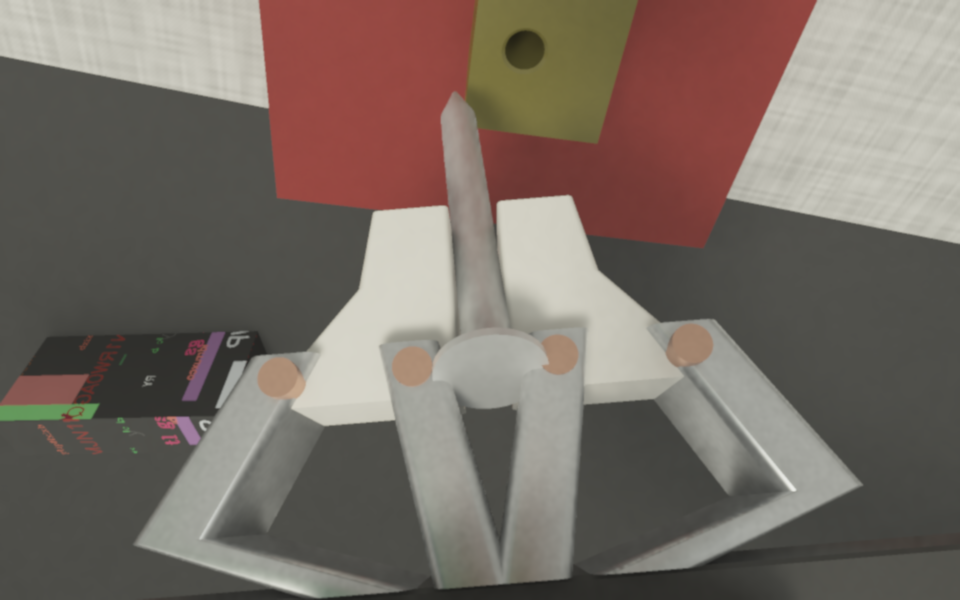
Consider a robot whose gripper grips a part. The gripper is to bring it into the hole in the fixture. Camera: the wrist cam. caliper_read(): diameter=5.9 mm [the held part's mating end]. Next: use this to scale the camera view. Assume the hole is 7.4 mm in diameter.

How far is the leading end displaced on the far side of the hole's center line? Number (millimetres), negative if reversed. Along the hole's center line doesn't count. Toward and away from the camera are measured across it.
4.5
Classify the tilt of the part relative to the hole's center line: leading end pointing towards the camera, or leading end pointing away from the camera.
towards
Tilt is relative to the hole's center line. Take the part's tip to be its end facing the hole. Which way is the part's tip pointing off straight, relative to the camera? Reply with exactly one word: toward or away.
toward
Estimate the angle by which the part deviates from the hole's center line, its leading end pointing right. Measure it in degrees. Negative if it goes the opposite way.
-6
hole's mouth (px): (524, 51)
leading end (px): (454, 93)
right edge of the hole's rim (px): (544, 52)
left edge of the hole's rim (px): (504, 51)
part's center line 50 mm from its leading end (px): (479, 286)
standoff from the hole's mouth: 8.2 mm
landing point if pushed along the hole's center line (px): (457, 74)
